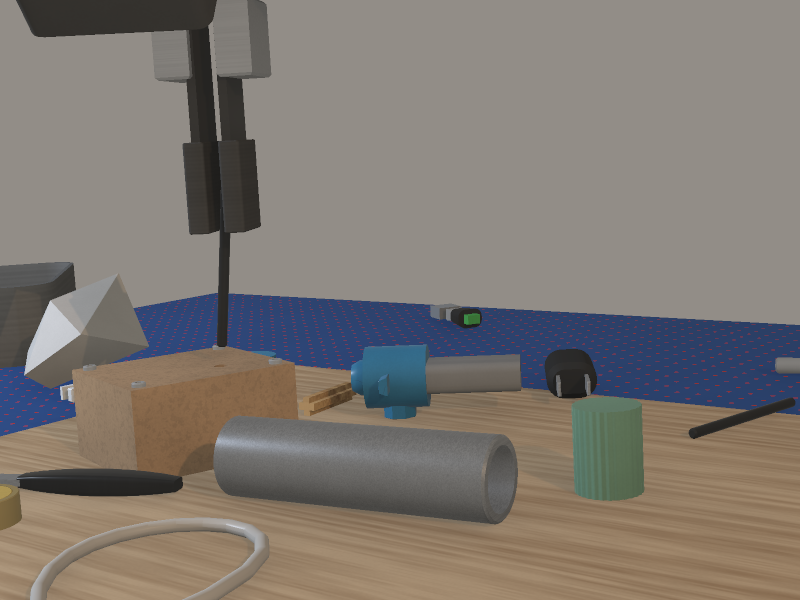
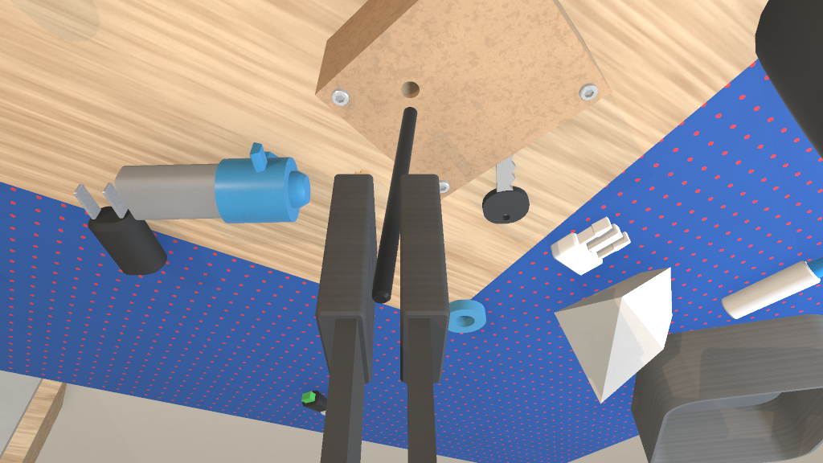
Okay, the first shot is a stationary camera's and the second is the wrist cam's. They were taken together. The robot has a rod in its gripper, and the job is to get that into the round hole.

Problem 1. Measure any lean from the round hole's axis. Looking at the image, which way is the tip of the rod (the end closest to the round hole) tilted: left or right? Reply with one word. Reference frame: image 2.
right
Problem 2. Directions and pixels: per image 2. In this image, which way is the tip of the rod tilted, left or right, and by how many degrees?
Right, 6.0 degrees
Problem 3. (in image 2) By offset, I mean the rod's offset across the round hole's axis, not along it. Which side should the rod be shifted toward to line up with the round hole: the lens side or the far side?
the lens side
